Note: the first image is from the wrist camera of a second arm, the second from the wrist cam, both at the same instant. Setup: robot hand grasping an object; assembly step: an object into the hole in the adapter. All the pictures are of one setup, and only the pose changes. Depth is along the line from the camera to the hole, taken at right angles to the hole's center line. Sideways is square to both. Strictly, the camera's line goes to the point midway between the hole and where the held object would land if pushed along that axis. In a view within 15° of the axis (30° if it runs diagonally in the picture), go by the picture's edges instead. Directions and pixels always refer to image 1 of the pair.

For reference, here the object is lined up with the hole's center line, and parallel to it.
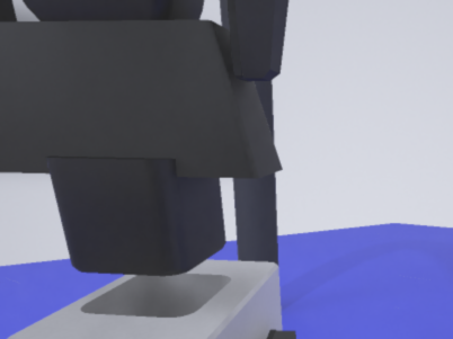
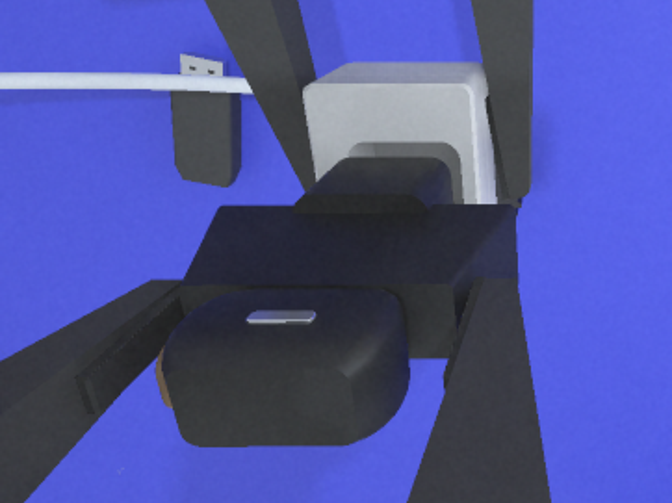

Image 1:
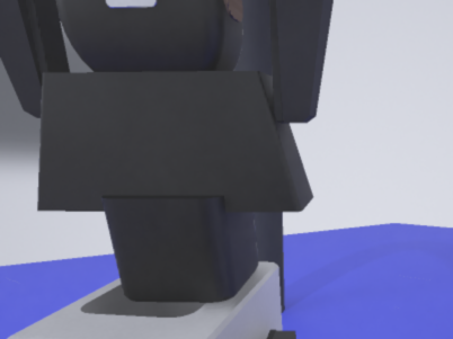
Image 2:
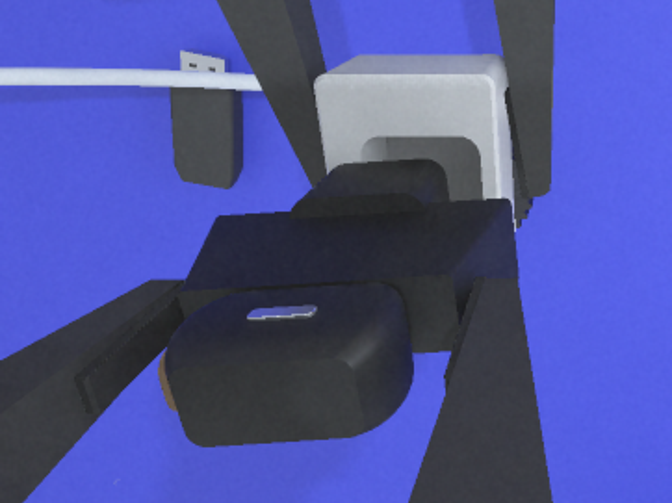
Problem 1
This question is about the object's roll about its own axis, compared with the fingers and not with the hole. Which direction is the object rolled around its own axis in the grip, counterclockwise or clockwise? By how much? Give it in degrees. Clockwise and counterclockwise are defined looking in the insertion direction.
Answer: counterclockwise, 3°
